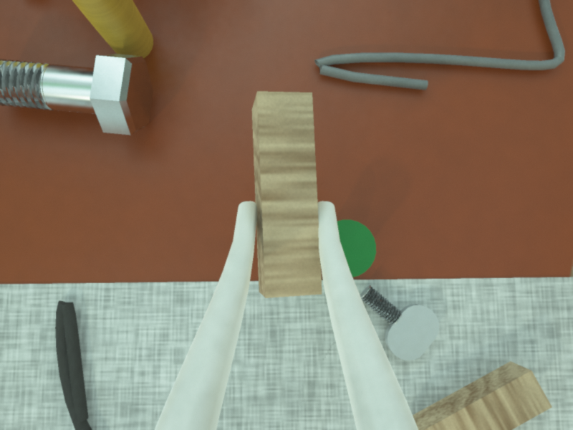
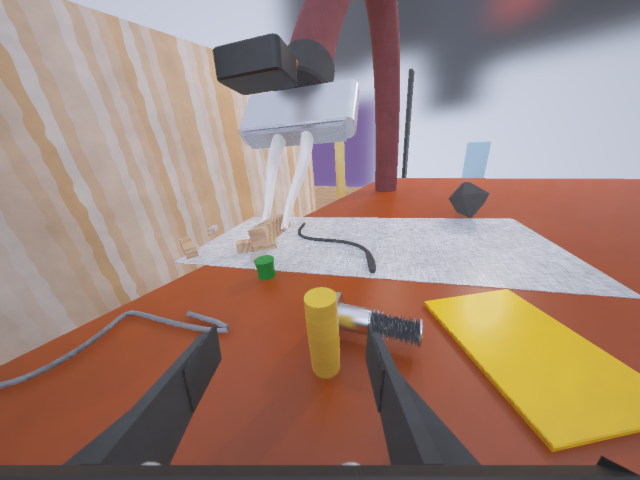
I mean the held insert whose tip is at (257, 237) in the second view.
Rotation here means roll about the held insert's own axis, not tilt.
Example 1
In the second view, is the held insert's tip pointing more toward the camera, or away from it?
toward
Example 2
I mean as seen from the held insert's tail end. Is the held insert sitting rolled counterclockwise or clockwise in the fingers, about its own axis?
clockwise
